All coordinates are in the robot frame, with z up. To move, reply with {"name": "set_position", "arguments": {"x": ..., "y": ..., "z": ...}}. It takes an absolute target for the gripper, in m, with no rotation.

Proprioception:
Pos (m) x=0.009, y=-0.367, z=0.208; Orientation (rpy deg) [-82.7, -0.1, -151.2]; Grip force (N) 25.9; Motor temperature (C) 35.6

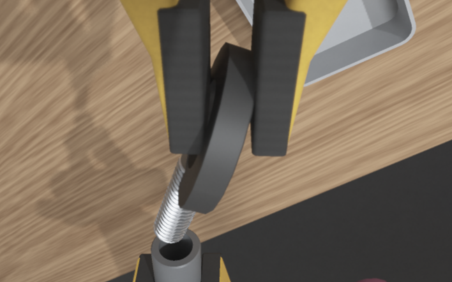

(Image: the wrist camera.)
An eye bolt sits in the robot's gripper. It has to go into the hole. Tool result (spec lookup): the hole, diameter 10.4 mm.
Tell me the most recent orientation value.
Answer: [-82.7, -0.1, -151.2]
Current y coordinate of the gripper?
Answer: -0.367 m
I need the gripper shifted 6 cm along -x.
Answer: {"name": "set_position", "arguments": {"x": -0.051, "y": -0.367, "z": 0.208}}
